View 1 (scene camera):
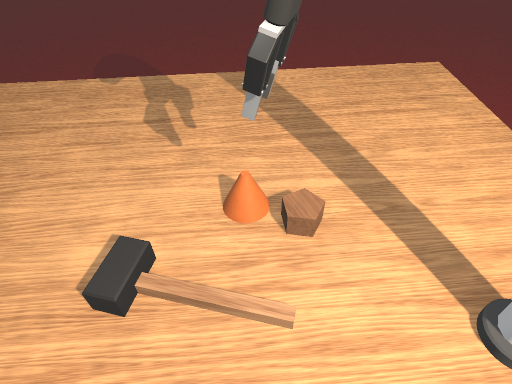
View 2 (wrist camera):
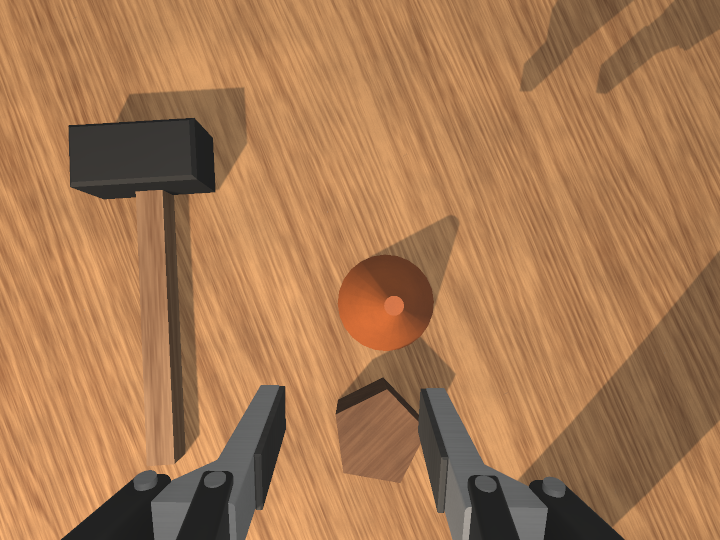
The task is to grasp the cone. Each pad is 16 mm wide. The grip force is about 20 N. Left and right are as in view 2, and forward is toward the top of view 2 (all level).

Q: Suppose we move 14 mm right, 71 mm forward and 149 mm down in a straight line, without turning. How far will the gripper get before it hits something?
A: All the way
